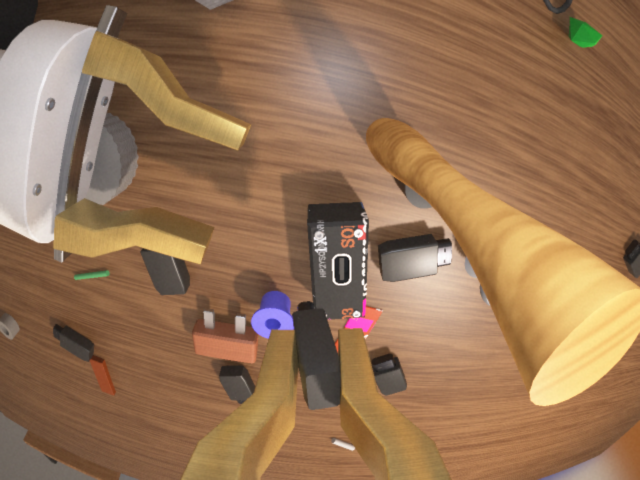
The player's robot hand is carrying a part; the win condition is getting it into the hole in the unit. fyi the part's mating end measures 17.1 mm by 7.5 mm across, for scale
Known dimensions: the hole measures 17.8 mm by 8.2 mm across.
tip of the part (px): (306, 316)
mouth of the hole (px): (341, 270)
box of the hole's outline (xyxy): [333, 255, 349, 283]
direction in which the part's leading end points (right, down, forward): [-0.17, -0.39, 0.90]
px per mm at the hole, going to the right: 1.9
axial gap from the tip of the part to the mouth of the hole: 31 mm
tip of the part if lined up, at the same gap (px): (347, 308)
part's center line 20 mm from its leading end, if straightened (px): (305, 349)
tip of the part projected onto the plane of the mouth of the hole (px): (307, 277)
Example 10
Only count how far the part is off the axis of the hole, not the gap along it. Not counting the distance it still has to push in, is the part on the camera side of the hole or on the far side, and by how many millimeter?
On the far side, 4 mm.
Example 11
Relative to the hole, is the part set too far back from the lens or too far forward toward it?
Too far back from the lens, 4 mm.
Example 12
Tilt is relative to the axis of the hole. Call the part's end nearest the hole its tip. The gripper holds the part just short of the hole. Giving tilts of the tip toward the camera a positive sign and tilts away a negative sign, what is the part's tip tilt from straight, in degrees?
-4°
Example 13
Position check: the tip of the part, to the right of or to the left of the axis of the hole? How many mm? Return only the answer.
18 mm left
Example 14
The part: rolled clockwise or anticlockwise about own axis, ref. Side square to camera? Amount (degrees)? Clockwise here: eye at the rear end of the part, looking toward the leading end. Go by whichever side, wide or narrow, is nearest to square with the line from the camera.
7° clockwise
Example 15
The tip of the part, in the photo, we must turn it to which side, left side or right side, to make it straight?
right
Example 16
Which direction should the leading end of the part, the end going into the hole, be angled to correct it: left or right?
right
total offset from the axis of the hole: 19 mm
